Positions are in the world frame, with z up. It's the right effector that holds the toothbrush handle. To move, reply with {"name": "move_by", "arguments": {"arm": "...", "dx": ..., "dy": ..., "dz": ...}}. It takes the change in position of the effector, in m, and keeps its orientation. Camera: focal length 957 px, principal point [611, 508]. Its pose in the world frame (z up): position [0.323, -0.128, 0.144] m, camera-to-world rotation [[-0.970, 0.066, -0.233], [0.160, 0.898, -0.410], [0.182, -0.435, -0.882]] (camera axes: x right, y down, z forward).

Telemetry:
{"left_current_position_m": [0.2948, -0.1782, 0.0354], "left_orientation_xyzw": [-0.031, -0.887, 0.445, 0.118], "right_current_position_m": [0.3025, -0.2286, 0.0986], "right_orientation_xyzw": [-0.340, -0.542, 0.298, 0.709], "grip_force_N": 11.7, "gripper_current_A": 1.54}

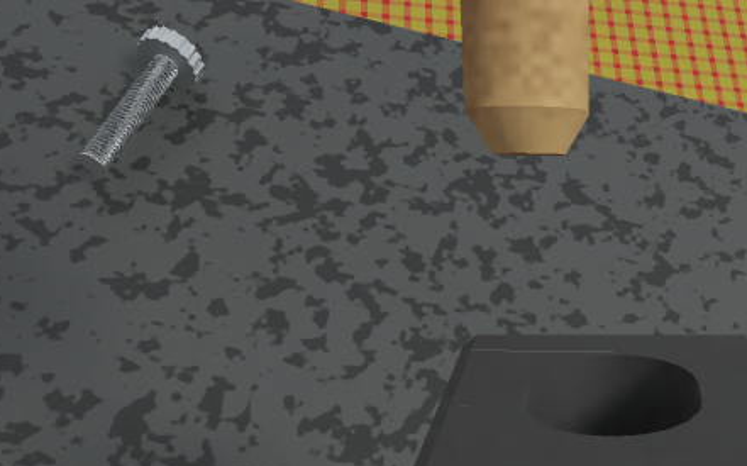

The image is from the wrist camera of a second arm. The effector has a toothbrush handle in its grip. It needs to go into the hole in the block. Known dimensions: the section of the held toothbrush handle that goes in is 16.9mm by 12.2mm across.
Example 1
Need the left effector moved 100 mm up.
{"name": "move_by", "arguments": {"arm": "left", "dx": 0.0000, "dy": 0.0000, "dz": 0.1000}}
